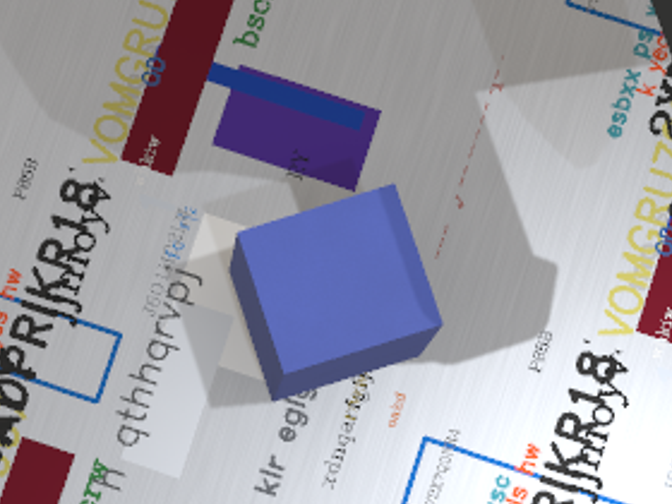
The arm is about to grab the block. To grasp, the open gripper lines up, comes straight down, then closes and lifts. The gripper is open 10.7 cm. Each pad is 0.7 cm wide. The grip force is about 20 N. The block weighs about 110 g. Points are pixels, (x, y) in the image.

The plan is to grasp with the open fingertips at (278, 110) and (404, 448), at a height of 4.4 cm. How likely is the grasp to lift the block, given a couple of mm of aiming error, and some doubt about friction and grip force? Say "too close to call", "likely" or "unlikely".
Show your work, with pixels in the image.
Way in: clear.
The fingers overlap it by 1.2 cm from their tips.
Width at the pads: 4.3 cm
Once gripped, the pads press on it head-on.
Weight: about 110 g
Center of mass: (331, 296), 0.2 cm horizontally from the middle of where it's gripped
The pads can hold that.
Answer: likely
